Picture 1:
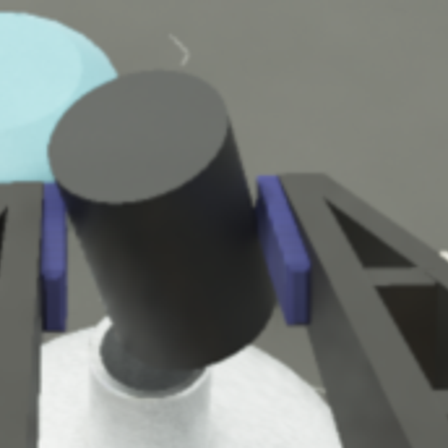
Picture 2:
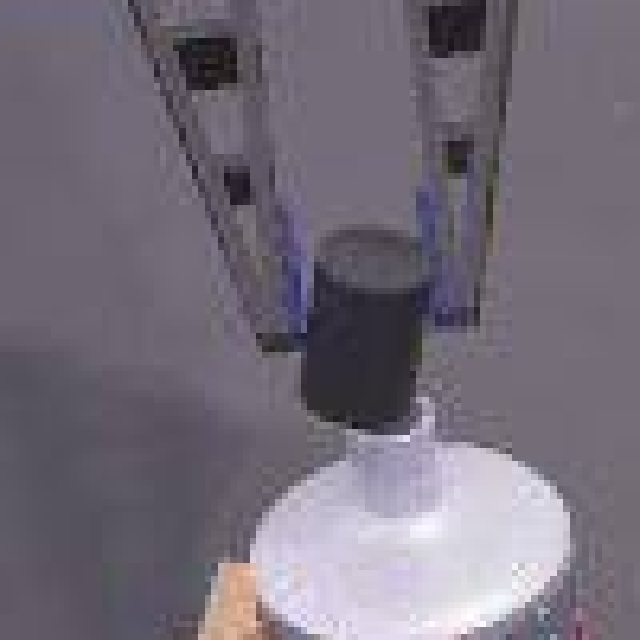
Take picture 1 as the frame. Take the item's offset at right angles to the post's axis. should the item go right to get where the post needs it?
no

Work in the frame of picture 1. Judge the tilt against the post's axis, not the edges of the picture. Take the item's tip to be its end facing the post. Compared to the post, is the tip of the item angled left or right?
Right.

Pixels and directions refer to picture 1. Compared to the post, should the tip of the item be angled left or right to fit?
Left.

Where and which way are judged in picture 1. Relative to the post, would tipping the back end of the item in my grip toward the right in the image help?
Yes

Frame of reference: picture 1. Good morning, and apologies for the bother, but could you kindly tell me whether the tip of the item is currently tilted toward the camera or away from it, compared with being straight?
Away

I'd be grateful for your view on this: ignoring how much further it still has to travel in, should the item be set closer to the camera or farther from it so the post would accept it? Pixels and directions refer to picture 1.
closer

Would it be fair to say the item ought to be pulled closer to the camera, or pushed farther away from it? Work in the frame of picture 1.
pulled
